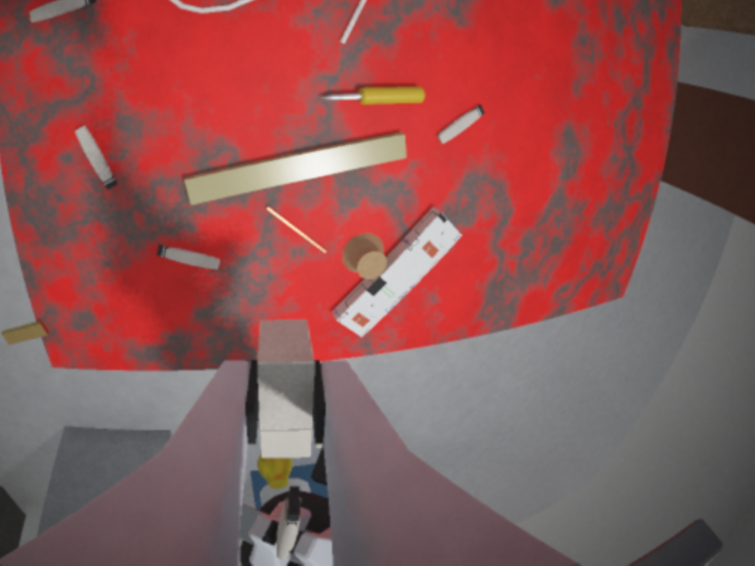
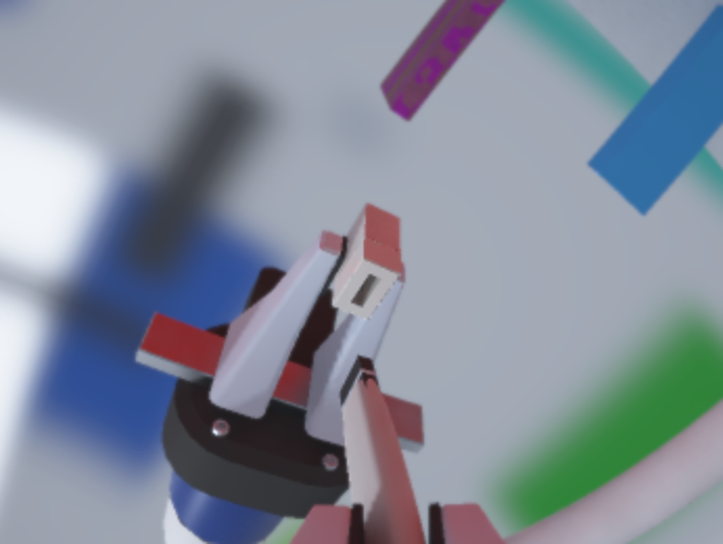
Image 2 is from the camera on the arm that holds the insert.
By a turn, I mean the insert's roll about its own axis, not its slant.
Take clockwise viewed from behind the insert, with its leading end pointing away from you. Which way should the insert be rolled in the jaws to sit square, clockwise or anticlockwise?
anticlockwise
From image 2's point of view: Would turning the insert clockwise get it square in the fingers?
no
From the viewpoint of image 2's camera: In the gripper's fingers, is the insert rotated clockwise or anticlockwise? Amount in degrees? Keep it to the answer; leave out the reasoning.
clockwise, 26°
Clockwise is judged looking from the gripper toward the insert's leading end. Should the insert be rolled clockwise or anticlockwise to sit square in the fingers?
anticlockwise
